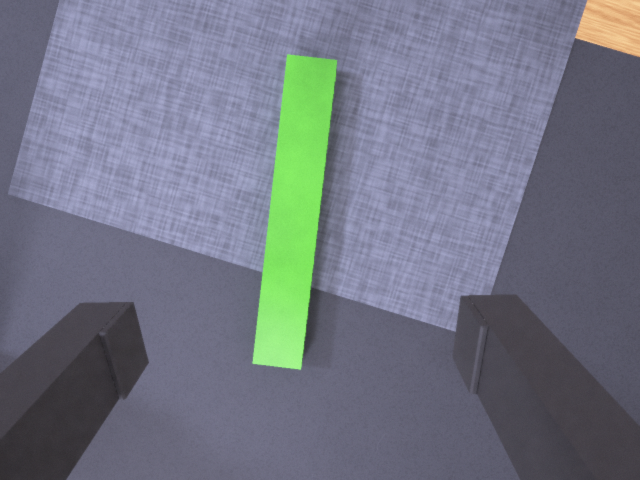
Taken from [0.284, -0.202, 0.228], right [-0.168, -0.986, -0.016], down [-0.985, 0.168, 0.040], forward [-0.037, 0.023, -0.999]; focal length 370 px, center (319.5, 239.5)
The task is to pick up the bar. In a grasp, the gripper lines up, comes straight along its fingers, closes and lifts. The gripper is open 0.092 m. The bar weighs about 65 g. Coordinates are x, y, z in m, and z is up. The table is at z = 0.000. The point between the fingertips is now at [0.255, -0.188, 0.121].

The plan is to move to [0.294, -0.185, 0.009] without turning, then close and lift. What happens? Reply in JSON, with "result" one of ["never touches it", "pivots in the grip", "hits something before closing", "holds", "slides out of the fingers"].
{"result": "holds"}

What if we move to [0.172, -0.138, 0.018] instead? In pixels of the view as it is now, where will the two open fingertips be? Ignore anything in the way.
[171, 434] and [329, 432]

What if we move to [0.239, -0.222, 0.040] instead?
[289, 306] and [469, 302]

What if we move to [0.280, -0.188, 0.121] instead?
[126, 250] and [442, 243]
